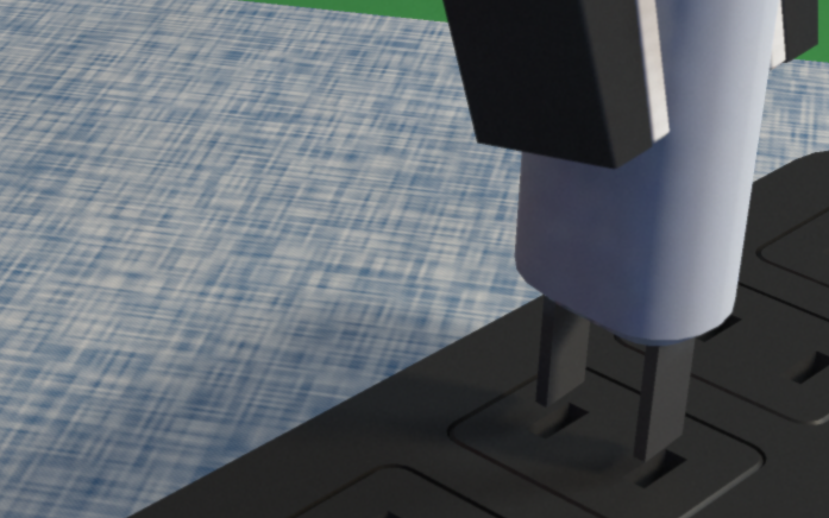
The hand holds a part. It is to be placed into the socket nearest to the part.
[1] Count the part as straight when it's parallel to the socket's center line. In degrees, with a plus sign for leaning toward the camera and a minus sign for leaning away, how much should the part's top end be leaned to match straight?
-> -6.4°

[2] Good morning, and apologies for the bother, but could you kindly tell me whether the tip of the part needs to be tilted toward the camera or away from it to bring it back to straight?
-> Toward

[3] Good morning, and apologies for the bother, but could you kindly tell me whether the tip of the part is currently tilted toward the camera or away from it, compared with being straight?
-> Away
